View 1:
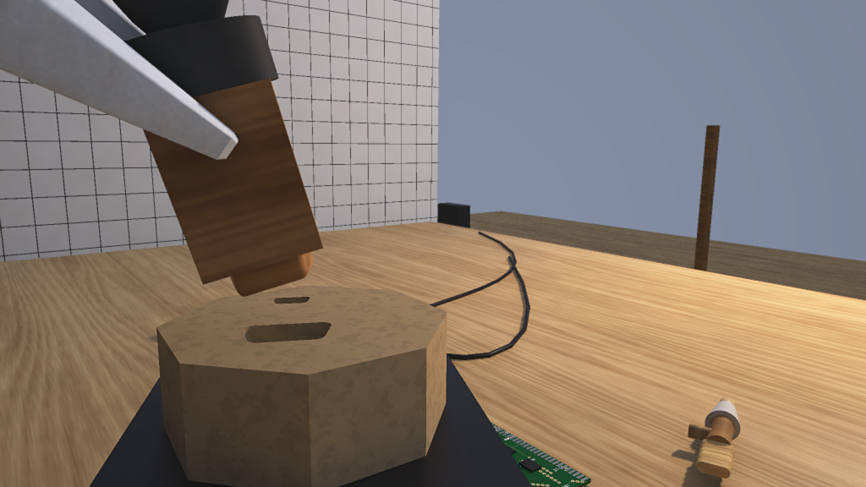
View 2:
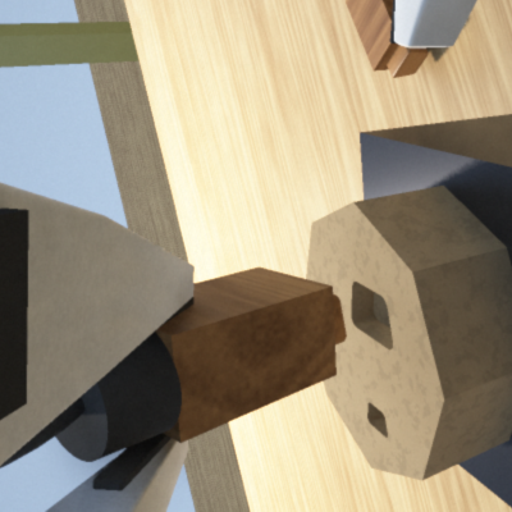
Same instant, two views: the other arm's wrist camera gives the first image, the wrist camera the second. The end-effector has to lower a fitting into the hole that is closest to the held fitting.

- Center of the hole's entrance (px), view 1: [287, 332]
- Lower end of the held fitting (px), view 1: [274, 281]
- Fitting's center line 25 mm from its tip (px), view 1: [234, 166]
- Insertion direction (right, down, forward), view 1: [-0.01, 0.99, 0.17]
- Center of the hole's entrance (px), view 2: [370, 313]
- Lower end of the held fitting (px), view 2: [319, 311]
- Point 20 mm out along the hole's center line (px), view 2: [286, 337]
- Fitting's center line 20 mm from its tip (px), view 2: [237, 338]
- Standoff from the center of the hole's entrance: 12.9 mm
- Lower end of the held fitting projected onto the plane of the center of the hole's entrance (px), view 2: [373, 296]
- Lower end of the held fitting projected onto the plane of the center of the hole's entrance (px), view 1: [277, 339]
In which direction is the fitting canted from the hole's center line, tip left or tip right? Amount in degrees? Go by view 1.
16° right
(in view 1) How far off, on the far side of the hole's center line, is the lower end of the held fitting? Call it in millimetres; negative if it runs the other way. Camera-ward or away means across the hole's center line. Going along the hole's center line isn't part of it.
-4.6
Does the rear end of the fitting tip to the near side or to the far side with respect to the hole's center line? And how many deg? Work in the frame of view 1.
3° to the near side
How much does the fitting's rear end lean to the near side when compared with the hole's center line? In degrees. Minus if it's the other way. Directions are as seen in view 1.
3
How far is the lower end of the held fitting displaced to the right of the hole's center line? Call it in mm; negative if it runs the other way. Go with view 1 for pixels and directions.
-2.2
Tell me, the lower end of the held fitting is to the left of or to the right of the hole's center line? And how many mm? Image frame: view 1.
2.2 mm left
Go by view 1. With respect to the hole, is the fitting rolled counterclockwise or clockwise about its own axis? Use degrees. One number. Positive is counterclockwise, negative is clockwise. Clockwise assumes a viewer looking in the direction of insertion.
2
